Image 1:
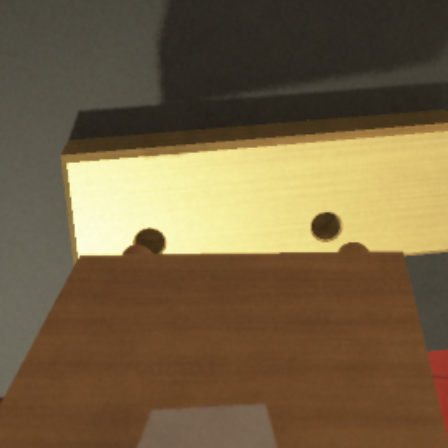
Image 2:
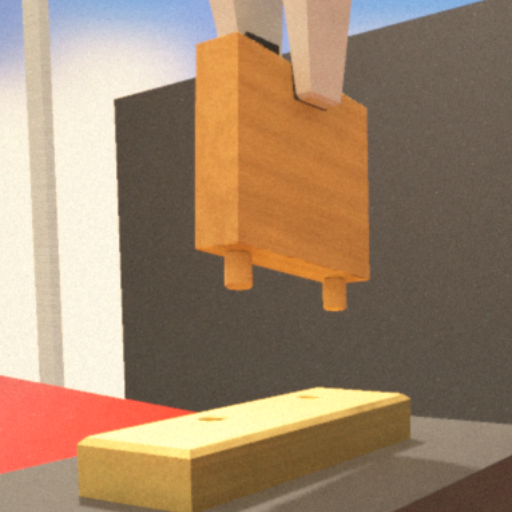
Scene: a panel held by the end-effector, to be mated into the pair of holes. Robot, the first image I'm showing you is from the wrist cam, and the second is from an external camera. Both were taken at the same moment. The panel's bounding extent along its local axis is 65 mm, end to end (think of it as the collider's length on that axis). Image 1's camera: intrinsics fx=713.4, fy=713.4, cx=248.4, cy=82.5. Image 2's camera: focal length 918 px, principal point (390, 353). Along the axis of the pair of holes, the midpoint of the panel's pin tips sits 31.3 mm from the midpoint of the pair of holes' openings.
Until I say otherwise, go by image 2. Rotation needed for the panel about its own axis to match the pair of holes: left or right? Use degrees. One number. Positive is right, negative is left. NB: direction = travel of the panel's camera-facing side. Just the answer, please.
0
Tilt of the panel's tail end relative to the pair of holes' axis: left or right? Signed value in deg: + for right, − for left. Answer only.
1
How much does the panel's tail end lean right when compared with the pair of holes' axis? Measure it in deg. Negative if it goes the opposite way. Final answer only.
1
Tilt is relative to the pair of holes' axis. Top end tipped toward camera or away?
away
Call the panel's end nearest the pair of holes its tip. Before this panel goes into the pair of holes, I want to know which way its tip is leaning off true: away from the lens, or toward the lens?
Toward the lens
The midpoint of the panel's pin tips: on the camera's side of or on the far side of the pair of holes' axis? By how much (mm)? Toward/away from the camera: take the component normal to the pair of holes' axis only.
5.2 mm to the camera's side
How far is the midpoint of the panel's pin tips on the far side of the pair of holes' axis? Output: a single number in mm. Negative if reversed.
-5.2
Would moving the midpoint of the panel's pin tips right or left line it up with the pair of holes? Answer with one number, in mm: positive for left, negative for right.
7.9
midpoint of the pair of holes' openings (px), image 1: (238, 235)
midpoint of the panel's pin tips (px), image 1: (244, 256)
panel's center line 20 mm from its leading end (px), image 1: (236, 316)
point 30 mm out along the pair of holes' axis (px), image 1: (249, 293)
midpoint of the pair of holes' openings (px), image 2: (265, 406)
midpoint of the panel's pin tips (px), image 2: (290, 299)
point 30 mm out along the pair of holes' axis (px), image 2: (262, 303)
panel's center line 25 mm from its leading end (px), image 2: (289, 213)
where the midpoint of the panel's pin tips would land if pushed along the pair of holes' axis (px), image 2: (292, 408)
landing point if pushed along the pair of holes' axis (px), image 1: (234, 201)
